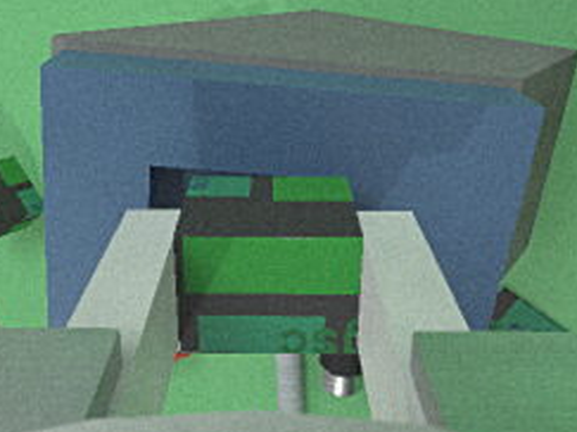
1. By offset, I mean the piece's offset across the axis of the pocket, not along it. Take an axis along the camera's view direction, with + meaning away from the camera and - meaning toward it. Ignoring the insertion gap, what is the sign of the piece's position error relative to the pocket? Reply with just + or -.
-
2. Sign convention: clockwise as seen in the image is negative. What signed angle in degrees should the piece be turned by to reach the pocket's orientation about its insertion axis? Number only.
-5
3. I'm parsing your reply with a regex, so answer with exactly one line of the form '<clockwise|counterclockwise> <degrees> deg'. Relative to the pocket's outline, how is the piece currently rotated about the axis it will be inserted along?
counterclockwise 5 deg
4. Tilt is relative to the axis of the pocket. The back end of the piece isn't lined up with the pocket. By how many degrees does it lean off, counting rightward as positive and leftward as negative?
-3°
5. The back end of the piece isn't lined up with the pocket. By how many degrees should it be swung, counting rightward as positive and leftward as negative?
+3°
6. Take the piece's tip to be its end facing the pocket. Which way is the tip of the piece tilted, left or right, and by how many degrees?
Right, 3 degrees
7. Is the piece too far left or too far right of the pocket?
right
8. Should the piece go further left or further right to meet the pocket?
left
